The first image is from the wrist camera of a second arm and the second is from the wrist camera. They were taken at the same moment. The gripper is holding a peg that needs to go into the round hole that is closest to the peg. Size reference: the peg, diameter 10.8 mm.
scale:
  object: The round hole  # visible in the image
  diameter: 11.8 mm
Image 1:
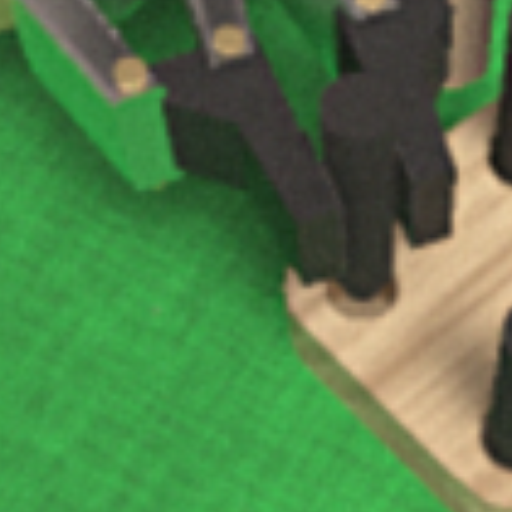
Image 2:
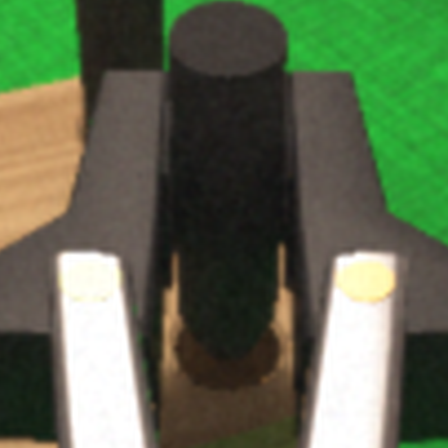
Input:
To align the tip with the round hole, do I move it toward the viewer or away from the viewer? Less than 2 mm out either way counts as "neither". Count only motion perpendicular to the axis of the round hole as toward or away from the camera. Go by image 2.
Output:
neither
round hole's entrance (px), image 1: [361, 284]
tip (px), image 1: [362, 286]
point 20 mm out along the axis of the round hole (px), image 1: [359, 213]
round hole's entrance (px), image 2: [227, 344]
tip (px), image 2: [227, 339]
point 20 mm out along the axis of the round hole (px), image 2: [227, 227]
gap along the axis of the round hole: 0.2 mm
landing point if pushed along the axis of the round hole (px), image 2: [227, 340]
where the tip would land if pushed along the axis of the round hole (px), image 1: [362, 287]
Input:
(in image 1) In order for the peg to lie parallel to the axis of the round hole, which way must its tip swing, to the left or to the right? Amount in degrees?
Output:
0°
